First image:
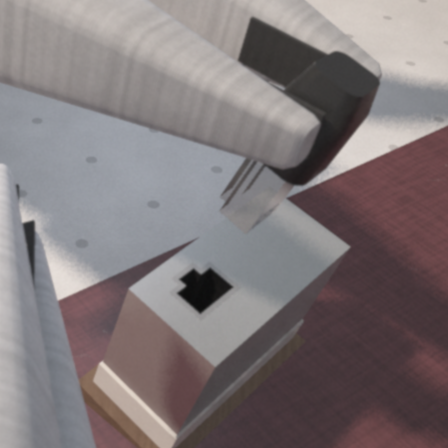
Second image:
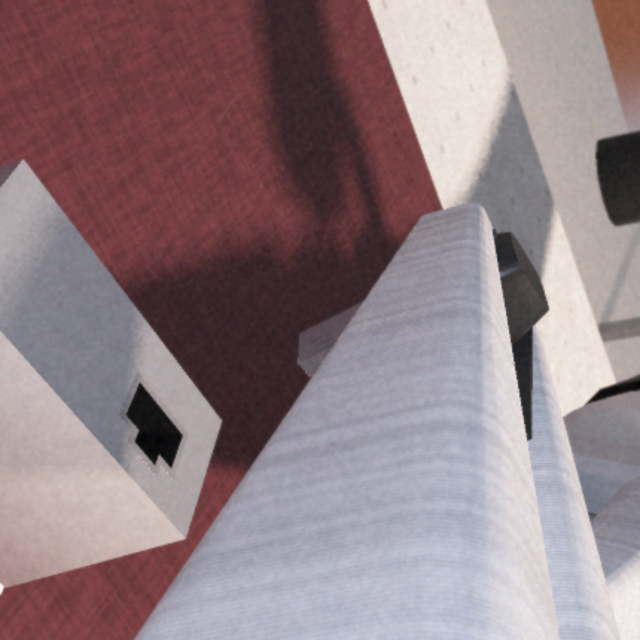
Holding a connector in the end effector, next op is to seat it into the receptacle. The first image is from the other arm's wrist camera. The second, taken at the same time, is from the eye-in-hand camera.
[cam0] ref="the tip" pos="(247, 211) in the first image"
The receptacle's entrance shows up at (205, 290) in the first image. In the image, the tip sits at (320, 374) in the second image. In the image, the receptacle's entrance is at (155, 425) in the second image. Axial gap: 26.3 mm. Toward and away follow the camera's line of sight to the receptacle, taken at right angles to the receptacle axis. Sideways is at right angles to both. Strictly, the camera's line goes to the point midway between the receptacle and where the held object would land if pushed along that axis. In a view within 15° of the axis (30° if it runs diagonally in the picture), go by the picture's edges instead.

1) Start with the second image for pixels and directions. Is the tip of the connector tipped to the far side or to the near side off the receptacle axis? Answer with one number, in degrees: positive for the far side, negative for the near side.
+0.1
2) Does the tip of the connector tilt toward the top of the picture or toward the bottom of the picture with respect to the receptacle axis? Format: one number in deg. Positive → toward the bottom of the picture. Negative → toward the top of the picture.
+9.7
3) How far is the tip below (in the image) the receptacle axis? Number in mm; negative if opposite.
-0.5
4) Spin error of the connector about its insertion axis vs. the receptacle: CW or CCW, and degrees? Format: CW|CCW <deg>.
CCW 2.9
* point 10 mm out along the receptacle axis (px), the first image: (218, 261)
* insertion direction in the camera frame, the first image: [-0.15, 0.66, 0.73]
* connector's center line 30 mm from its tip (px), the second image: (504, 283)
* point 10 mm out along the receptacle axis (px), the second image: (217, 407)
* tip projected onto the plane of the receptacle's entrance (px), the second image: (156, 421)
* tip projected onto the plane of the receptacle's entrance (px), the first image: (208, 292)
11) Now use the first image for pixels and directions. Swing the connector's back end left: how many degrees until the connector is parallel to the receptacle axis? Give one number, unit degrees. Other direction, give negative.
+8.1
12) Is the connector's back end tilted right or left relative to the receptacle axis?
right
